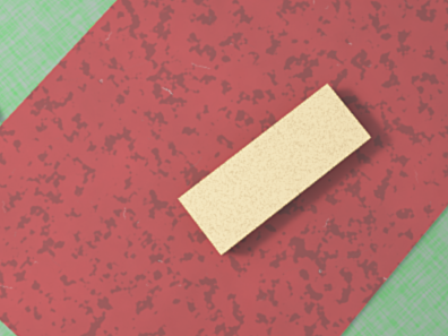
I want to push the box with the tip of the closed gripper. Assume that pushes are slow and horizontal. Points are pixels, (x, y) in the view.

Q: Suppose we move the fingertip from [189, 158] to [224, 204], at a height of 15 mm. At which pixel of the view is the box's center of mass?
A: [274, 169]

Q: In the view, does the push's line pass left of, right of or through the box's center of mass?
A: Left of it

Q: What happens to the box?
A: It slides, and turns counterclockwise by about 25° (seen from above).
